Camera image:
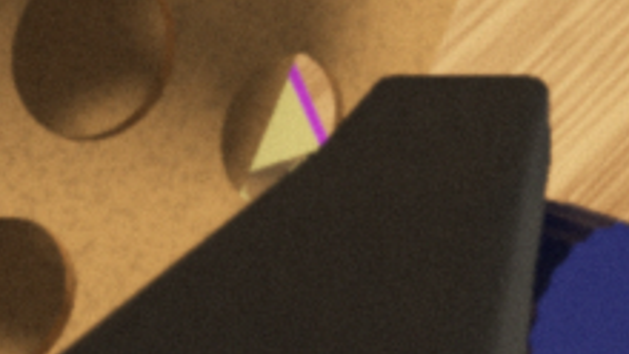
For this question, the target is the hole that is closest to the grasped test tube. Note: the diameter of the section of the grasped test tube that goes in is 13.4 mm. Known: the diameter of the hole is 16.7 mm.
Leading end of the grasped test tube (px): (257, 184)
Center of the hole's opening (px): (285, 131)
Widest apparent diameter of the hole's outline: 157 px
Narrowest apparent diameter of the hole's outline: 117 px
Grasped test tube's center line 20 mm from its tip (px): (379, 232)
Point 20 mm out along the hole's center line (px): (421, 184)
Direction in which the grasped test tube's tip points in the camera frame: [-0.74, -0.25, 0.62]
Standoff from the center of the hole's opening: 1.9 mm
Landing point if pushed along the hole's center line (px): (246, 179)
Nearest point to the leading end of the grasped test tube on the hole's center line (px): (297, 135)
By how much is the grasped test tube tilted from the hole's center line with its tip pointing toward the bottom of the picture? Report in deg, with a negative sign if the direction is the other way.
1
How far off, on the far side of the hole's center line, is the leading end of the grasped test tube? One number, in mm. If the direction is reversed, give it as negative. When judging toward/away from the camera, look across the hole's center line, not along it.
-2.5
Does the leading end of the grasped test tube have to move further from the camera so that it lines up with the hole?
Yes
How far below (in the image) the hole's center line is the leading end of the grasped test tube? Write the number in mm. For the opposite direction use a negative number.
6.2
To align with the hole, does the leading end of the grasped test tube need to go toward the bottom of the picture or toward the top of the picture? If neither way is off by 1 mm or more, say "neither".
Up
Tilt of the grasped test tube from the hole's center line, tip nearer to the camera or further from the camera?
Further
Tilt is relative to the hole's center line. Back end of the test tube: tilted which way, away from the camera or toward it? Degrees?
Toward the camera, 7°
